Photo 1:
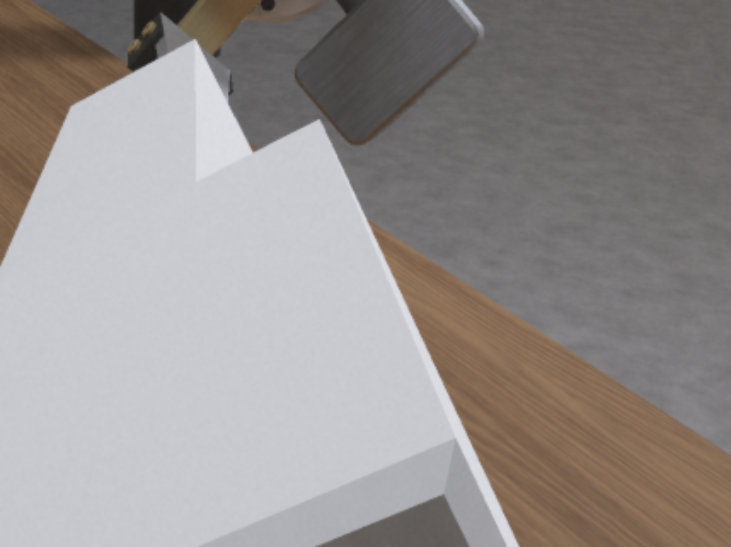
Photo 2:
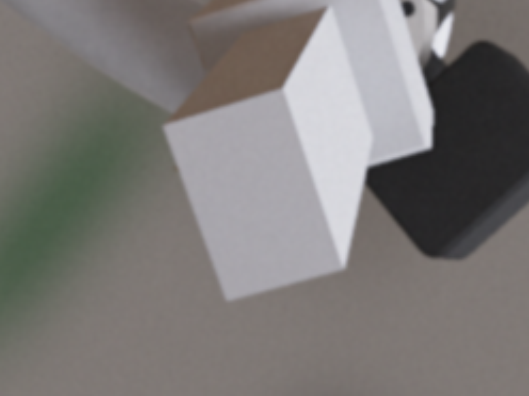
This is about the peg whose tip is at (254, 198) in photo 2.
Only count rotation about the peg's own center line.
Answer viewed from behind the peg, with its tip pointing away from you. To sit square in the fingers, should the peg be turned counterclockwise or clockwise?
Clockwise

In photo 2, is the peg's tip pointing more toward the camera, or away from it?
Toward

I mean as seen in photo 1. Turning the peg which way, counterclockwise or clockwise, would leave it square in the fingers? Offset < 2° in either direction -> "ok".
Clockwise

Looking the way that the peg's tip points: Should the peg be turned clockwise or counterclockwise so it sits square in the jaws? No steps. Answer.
Clockwise

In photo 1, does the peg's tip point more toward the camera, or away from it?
Away
